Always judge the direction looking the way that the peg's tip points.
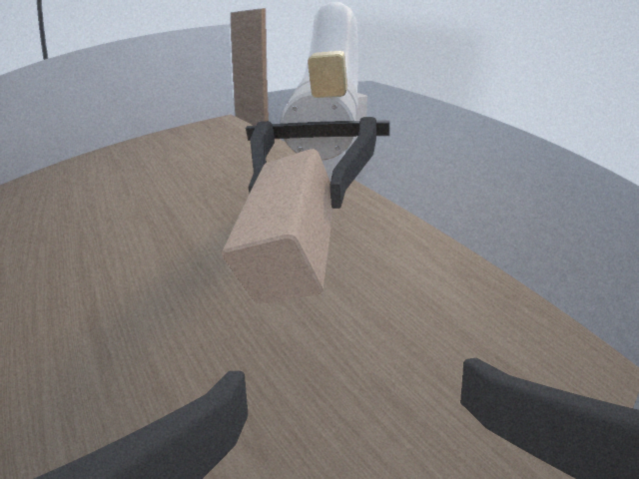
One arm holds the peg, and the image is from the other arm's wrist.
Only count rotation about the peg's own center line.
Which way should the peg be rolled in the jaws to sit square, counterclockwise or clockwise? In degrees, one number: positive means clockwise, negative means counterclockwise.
-15.7
